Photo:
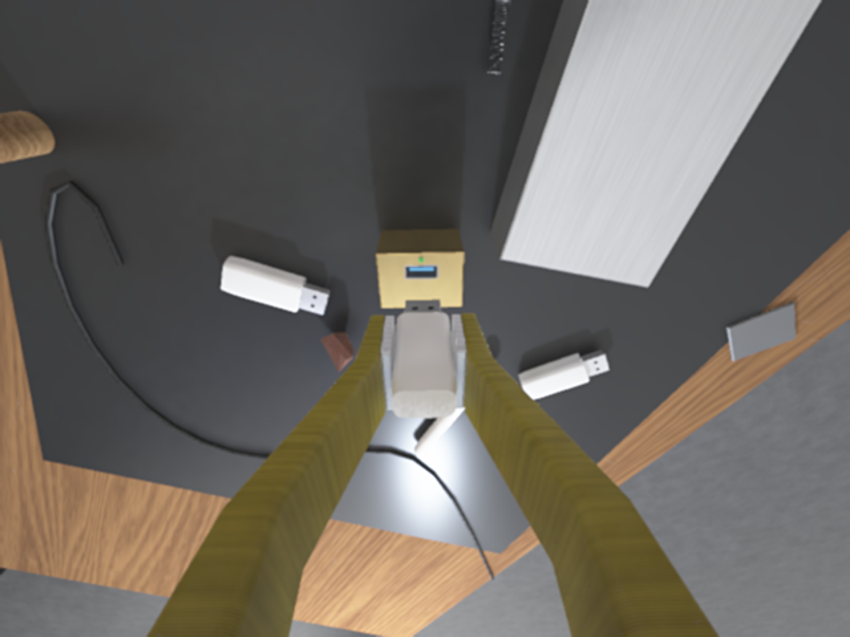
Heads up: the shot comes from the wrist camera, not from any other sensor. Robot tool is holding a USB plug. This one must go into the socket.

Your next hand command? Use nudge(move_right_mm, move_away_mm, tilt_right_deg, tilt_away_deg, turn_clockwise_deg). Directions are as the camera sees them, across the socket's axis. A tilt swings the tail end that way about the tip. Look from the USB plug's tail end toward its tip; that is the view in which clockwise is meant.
nudge(-0.3, -0.1, 0, 0, 0)
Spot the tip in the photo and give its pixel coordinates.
[422, 304]
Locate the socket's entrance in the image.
[421, 272]
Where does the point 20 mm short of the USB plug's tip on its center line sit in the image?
[423, 339]
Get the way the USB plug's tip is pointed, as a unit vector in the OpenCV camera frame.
[-0.01, -0.55, 0.83]
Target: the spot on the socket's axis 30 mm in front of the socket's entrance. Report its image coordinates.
[422, 312]
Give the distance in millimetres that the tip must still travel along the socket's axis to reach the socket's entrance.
25.0 mm
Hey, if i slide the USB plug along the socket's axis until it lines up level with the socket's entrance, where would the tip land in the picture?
[422, 272]
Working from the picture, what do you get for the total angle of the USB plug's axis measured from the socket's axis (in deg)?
0
